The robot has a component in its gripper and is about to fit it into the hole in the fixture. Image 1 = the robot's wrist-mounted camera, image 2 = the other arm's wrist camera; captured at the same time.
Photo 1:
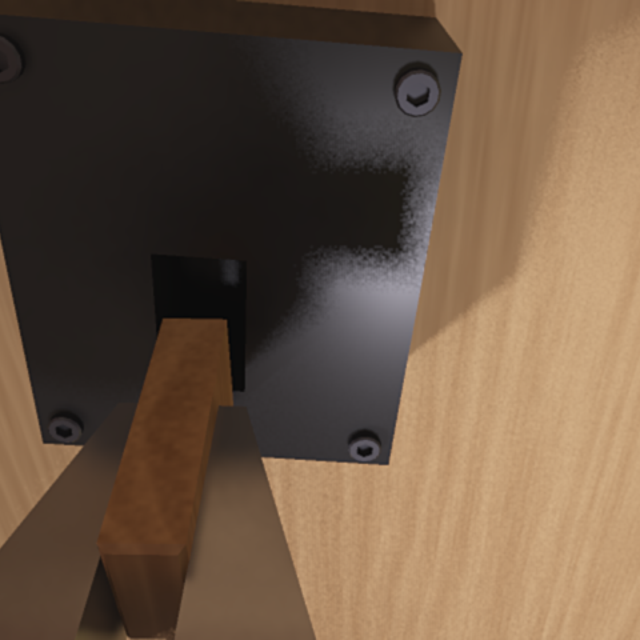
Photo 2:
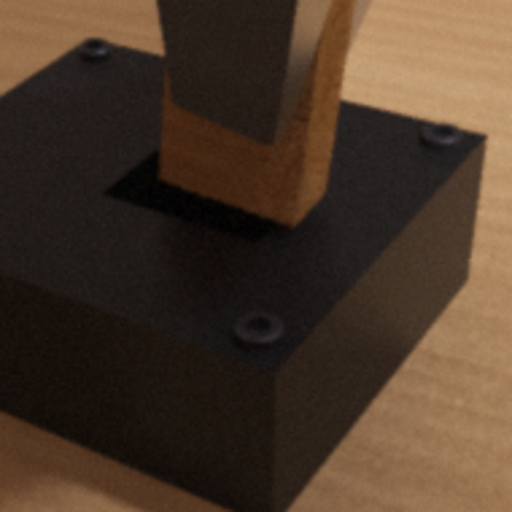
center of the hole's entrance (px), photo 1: [200, 327]
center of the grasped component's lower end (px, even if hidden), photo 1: [201, 365]
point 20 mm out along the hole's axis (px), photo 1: [178, 402]
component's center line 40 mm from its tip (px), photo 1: [158, 574]
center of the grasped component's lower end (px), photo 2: [241, 190]
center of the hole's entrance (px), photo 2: [203, 193]
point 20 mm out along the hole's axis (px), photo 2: [200, 72]
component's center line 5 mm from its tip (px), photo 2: [244, 162]
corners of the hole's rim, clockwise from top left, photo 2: [100, 194], [156, 149], [308, 193], [256, 243]
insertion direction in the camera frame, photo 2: [0.06, 0.77, 0.64]
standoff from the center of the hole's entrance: 2.3 mm
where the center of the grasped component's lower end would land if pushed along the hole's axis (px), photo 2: [241, 203]
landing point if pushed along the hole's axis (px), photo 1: [203, 357]

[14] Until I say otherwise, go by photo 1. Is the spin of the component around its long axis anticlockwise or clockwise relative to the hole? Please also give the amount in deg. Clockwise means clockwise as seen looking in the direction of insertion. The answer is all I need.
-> anticlockwise, 3°

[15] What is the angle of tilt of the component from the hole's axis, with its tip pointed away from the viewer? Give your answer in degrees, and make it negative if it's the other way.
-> -5

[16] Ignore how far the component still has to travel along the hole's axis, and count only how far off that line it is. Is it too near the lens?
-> No

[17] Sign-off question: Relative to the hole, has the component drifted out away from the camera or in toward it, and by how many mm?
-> Out away from the camera, 6.2 mm

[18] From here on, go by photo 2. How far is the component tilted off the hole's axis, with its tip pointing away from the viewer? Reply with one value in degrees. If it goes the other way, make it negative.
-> 2
